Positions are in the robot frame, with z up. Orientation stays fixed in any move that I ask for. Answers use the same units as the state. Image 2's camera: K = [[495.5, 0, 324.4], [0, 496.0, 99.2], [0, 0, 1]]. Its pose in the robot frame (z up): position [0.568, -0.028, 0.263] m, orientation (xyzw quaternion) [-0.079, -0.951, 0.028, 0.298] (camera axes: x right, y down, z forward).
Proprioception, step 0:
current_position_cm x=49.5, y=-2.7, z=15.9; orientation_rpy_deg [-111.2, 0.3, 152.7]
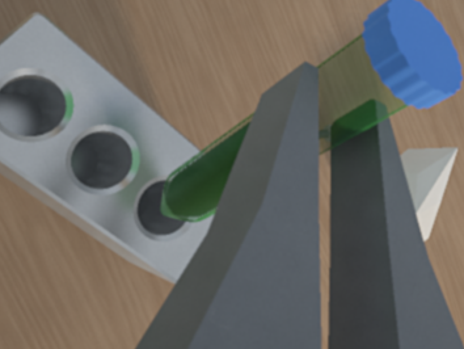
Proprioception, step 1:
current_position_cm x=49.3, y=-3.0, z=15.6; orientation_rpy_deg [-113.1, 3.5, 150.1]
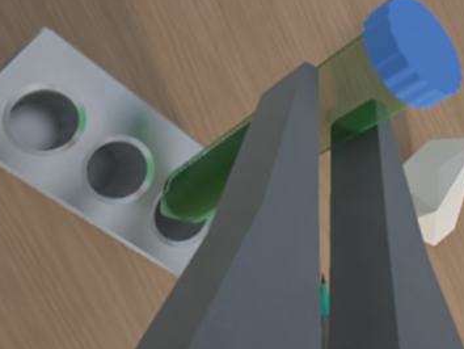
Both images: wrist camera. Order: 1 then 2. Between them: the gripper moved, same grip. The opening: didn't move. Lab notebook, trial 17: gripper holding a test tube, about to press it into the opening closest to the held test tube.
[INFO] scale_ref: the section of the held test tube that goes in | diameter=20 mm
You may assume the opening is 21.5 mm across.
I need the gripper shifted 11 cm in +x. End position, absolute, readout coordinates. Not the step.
x=60.3, y=-3.0, z=15.6
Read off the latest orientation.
[-113.1, 3.5, 150.1]
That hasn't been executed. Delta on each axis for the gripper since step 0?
x=-0.2, y=-0.3, z=-0.3
